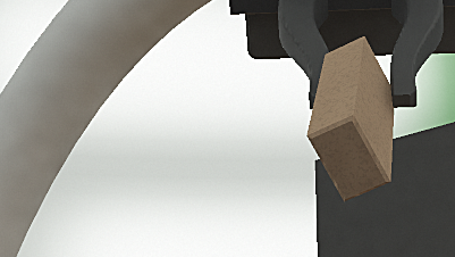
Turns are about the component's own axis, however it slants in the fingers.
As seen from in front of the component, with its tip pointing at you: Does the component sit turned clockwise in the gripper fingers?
no
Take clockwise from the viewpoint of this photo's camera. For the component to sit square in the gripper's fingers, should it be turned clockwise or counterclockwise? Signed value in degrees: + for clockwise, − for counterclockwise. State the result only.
25
